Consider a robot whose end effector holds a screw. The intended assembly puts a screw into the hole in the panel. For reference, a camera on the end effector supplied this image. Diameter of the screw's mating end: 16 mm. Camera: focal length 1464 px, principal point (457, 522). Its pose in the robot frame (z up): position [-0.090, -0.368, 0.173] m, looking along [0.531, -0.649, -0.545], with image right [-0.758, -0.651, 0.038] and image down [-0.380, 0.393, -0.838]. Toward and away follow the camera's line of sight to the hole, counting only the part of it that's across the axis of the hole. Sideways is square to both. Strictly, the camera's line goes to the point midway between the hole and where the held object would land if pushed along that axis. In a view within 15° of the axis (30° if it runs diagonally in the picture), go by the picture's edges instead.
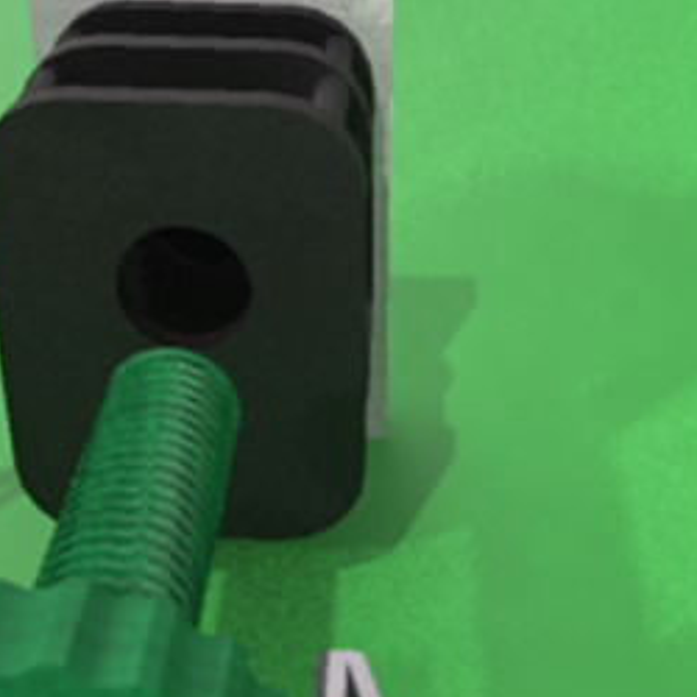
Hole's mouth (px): (184, 289)
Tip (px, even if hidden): (173, 405)
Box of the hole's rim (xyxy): [115, 226, 251, 350]
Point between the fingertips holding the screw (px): (104, 668)
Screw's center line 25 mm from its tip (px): (140, 522)
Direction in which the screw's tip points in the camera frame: [-0.03, -0.55, 0.84]
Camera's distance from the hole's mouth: 19.3 cm
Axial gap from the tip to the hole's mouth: 23.0 mm
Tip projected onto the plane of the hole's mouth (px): (197, 320)
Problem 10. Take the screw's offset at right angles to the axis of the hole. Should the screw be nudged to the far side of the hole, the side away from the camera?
No
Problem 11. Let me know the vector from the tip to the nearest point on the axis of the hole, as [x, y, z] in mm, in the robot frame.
[1.1, 1.0, 4.3]
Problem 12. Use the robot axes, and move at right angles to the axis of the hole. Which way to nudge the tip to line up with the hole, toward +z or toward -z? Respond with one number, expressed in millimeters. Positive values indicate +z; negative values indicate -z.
4.3
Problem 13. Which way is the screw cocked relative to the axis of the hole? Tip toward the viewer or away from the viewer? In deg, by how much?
0 degrees
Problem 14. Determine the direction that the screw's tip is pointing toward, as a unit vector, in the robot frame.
[0.67, -0.74, 0.00]
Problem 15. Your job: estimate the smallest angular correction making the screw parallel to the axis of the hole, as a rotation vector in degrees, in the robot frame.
[0, 0, 0]
